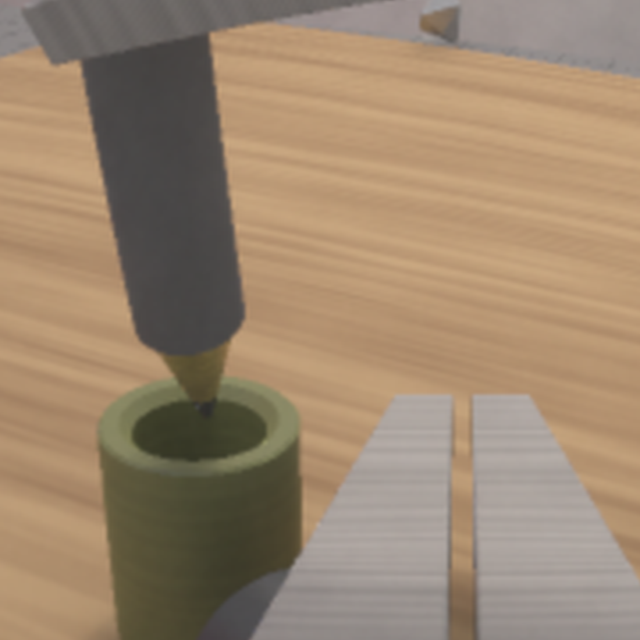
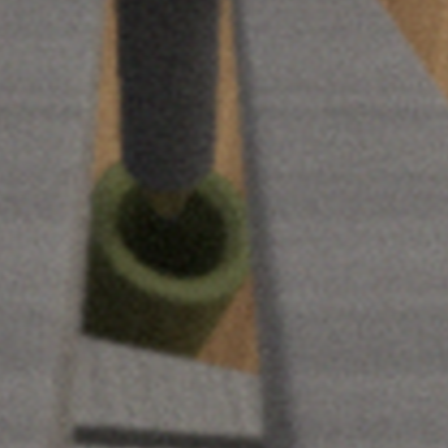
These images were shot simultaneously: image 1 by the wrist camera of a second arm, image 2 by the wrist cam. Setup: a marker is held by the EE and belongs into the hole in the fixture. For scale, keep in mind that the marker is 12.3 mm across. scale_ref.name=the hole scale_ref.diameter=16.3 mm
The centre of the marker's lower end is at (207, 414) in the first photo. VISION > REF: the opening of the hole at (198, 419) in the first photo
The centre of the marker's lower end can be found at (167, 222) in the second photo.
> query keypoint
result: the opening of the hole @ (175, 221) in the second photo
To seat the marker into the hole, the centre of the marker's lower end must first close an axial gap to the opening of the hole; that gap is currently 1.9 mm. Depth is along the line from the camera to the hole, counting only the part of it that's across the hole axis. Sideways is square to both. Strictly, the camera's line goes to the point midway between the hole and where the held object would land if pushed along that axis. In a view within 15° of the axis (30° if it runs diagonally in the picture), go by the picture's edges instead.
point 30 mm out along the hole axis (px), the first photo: (191, 177)
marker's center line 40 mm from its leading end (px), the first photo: (156, 122)
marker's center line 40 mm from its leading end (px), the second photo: (167, 20)
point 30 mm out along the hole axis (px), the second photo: (248, 83)
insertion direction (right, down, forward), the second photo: [-0.30, 0.70, 0.65]
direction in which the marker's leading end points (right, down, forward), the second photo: [0.00, 0.73, 0.69]
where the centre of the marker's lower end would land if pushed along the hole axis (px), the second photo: (163, 230)
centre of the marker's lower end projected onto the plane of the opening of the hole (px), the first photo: (207, 428)

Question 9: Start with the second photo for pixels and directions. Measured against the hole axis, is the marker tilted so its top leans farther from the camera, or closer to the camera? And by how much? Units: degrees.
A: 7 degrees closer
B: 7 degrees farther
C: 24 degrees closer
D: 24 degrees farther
A

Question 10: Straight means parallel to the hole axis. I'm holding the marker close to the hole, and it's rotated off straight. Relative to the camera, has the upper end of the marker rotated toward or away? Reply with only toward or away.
toward

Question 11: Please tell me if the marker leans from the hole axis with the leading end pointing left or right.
right

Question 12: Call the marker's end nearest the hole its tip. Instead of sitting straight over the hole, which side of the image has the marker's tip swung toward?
Right

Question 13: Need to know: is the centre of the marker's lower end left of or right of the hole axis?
left

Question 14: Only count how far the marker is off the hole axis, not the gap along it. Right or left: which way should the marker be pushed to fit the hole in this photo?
It should be pushed to the right.

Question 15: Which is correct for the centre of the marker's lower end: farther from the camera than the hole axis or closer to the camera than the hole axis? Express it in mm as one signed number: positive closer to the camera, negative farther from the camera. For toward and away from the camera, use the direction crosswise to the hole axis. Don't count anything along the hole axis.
+2.3

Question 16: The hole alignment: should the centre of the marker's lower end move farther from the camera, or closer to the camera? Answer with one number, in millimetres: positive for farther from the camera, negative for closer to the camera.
+2.3

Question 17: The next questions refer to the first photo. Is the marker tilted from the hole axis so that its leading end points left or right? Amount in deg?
right, 6 degrees

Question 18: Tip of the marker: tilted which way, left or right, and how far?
6° to the right

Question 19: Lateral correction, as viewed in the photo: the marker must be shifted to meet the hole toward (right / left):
Left

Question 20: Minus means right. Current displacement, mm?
-1.0 mm
